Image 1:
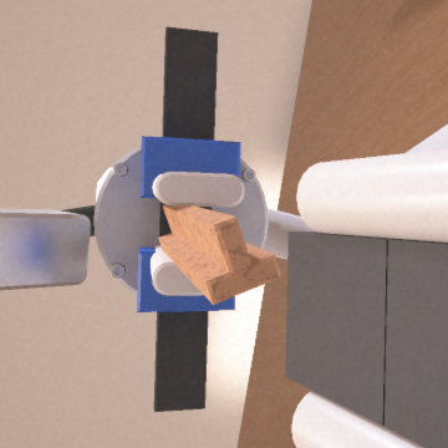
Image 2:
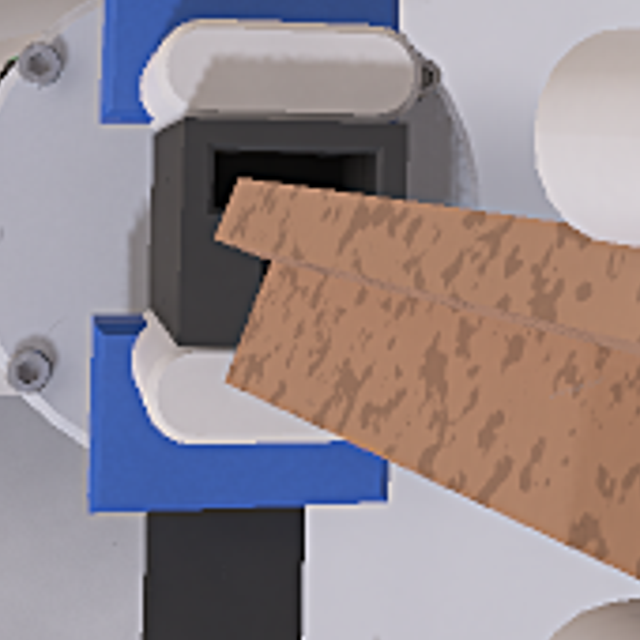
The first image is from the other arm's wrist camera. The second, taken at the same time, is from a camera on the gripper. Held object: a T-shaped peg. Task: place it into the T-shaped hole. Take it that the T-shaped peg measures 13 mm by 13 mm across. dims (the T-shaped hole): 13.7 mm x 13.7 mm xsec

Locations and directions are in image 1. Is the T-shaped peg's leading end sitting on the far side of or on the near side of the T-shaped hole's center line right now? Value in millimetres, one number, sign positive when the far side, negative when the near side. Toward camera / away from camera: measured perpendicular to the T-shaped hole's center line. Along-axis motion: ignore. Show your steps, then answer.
Tip at (237, 256), T-shaped hole at (345, 299)
Gap along the axis ≈ 25.5 mm
Pushed straight in, it lands at (321, 271)
Its miss has a component of 28.3 px to the near side
Scale that way ≈ 5.93 px/mm
Offset = 28.3 / 5.93 = 4.8 mm
Answer: -4.8
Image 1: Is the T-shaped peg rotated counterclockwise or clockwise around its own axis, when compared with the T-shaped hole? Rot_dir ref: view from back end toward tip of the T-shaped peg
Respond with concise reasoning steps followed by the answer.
Across its tip, its midline runs from (205, 268) to (268, 245)
Matched to the T-shaped hole, that would run from (204, 256) to (270, 256)
So it's rolled about 21° clockwise
Answer: clockwise
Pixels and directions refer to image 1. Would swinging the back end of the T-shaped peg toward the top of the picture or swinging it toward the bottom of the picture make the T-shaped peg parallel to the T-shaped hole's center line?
down
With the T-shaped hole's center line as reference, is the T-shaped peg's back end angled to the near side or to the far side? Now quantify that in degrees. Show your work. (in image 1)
Tip at (237, 256)
50 mm back along its center line: (191, 232)
If it were straight, that would be at (148, 240)
The difference has a component of 39.0 px to the far side
At about 3.84 px/mm, that's 39.0 / 3.84 = 10.2 mm
Its back end leans asin(10.2 / 50) = 12° that way, so its tip points to the near side
Answer: 12 degrees to the far side
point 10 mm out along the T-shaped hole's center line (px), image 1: (305, 290)
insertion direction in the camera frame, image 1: [0.53, 0.01, -0.85]
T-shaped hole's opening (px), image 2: (295, 232)
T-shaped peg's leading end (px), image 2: (284, 300)
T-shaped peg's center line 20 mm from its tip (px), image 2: (399, 335)
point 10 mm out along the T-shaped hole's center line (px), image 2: (312, 235)
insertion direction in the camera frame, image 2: [-0.28, 0.06, 0.96]
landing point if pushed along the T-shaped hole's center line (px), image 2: (245, 280)
